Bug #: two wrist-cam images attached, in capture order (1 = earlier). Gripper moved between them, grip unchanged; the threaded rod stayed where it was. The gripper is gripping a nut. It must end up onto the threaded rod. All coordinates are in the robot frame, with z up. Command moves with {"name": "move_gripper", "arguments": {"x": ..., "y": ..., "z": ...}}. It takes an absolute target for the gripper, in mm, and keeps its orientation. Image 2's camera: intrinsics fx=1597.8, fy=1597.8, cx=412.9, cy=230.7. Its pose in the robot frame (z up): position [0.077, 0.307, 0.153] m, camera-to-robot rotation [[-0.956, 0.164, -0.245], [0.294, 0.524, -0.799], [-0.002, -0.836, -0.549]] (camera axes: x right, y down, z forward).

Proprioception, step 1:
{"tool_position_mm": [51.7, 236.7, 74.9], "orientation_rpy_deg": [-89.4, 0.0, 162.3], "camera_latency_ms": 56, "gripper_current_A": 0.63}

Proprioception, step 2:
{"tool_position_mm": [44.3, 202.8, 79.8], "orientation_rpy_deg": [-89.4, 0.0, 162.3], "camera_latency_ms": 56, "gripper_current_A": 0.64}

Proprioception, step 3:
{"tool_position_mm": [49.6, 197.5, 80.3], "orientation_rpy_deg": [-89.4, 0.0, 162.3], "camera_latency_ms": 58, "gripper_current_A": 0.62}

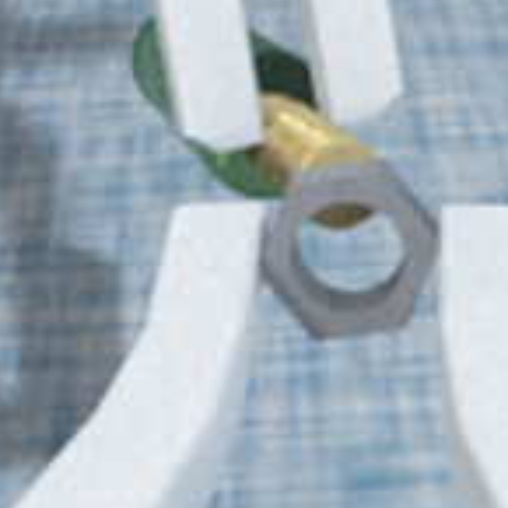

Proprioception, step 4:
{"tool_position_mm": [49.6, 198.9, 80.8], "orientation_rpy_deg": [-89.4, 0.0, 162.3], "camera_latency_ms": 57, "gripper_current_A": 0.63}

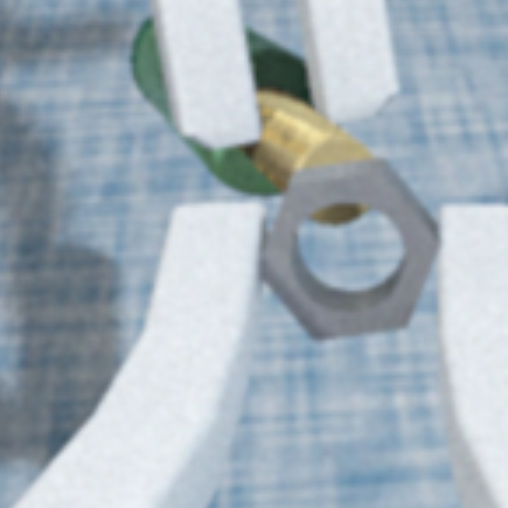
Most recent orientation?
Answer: [-89.4, 0.0, 162.3]
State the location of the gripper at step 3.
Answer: [49.6, 197.5, 80.3]
